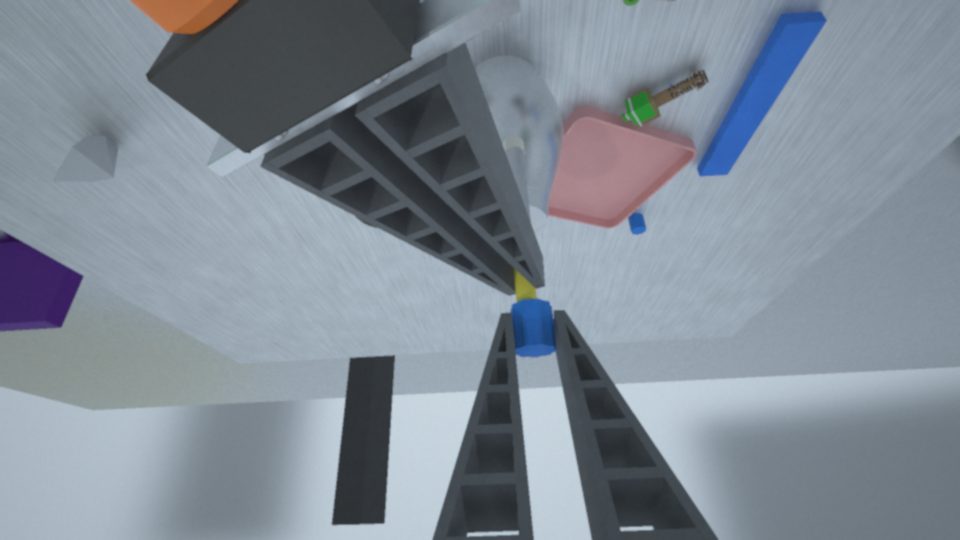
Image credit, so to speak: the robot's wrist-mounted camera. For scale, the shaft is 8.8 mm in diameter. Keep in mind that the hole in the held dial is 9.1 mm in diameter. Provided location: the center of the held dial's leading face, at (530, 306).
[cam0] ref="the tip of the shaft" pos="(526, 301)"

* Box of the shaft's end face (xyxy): [516, 297, 537, 305]
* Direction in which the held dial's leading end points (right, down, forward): [-0.03, -0.89, 0.46]
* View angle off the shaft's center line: 67°
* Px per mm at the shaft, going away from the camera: 0.9
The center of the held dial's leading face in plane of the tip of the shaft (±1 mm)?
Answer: No
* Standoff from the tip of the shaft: 3.5 mm
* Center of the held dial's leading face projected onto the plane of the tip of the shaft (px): (530, 298)
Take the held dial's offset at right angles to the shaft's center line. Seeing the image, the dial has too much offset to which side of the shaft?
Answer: The right
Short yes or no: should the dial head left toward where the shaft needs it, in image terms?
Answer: Yes
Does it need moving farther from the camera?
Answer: Yes.
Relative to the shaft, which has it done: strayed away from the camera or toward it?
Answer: toward
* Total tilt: 0°
